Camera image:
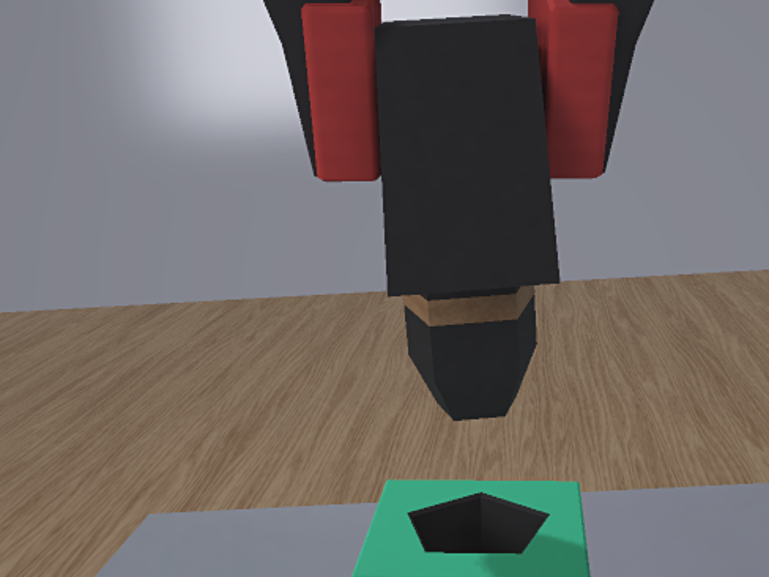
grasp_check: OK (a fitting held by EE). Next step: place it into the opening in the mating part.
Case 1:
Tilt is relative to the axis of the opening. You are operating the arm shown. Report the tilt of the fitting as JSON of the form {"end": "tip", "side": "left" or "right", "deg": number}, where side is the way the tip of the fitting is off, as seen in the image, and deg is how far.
{"end": "tip", "side": "right", "deg": 3.4}
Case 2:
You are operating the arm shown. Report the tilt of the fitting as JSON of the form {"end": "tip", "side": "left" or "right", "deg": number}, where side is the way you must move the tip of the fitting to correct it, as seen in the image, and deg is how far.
{"end": "tip", "side": "left", "deg": 3.4}
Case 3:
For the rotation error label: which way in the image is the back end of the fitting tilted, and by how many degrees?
Left, 3.4°
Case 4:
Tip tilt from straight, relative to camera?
4.7° away from the camera.
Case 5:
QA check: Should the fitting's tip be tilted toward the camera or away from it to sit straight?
The tip should be tilted 4.7° toward the camera.
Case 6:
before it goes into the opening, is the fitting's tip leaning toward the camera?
no
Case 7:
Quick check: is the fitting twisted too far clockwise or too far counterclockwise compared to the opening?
counterclockwise
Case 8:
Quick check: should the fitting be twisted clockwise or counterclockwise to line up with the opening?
clockwise
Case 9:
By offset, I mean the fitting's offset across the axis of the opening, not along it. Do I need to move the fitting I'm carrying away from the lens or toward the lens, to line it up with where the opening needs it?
I need to move it toward the lens.
